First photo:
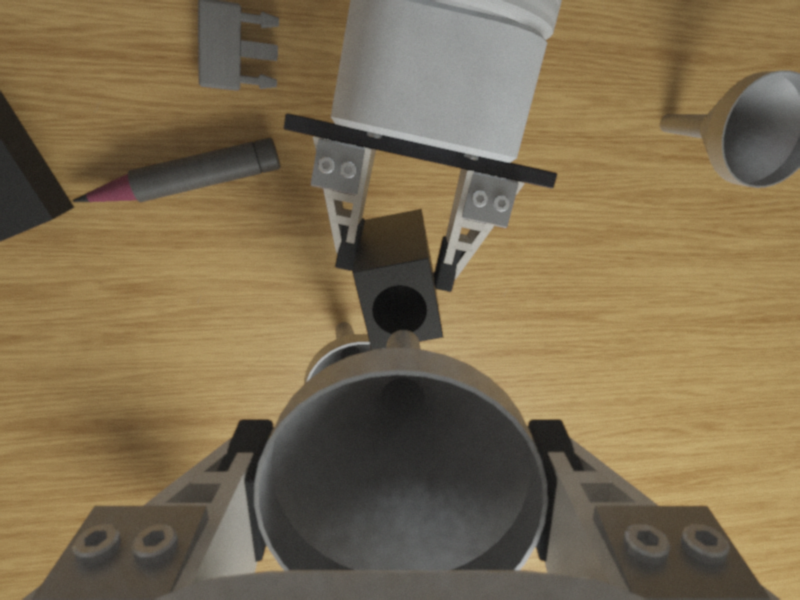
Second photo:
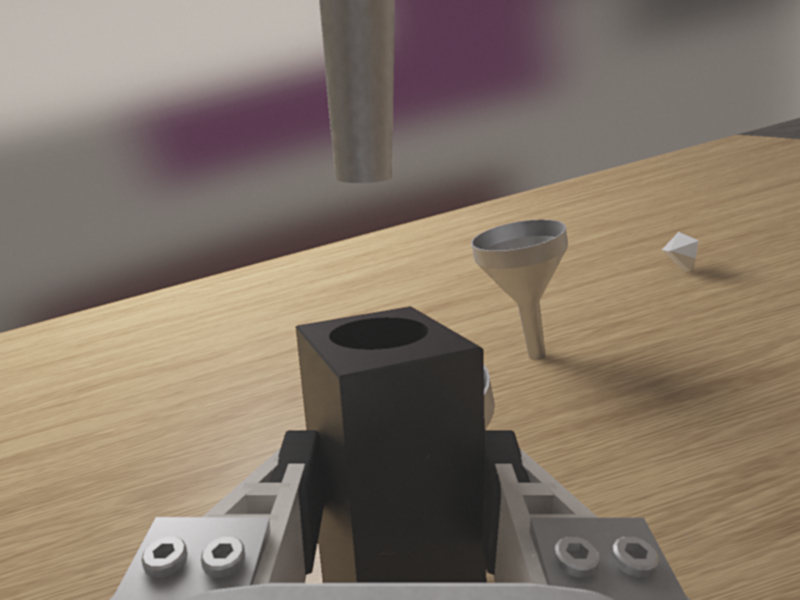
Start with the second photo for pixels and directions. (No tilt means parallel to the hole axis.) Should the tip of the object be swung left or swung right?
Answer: It should be swung right.

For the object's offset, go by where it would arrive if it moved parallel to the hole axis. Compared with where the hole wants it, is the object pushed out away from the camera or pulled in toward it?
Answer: Pulled in

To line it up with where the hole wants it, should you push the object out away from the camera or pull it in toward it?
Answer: Push out

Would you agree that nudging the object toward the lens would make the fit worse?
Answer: Yes

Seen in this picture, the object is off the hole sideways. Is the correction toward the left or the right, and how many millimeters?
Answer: Toward the right, 0.9 mm

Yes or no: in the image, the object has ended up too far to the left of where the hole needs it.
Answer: Yes

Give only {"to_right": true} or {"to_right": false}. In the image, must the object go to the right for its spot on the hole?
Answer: {"to_right": true}

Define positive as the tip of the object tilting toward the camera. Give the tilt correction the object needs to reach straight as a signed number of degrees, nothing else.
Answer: 7

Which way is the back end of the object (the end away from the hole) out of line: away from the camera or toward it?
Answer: Toward it
